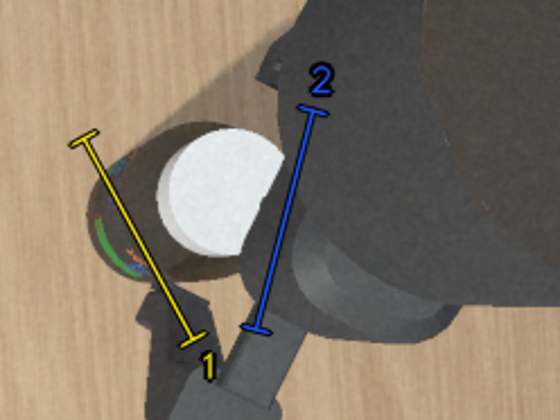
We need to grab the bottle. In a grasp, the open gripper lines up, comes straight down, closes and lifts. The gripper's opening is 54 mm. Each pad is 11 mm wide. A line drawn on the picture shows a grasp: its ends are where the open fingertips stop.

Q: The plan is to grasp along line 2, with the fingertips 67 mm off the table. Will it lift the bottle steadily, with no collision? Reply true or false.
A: false
